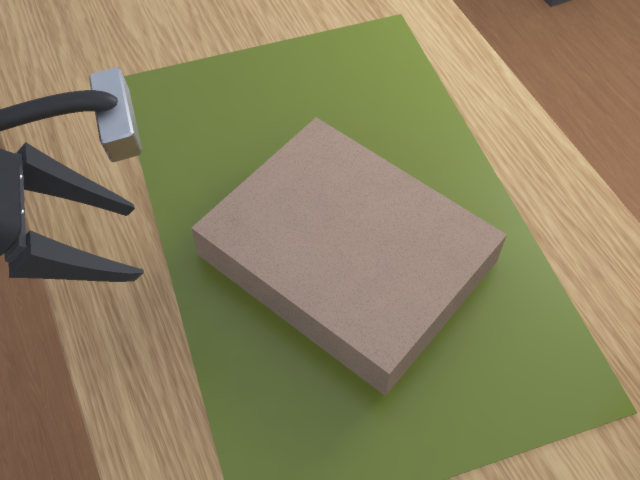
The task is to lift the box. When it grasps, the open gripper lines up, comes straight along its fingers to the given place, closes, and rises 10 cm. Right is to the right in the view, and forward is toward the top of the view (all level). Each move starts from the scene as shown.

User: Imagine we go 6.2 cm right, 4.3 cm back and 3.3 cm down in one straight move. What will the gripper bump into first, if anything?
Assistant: Nothing

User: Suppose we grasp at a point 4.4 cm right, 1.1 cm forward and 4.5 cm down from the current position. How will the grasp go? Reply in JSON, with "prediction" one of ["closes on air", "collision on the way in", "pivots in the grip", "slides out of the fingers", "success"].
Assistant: {"prediction": "collision on the way in"}

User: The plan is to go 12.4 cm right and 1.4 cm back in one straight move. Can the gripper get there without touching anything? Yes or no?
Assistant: No

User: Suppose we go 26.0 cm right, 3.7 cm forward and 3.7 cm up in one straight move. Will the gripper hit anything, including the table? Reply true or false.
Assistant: false
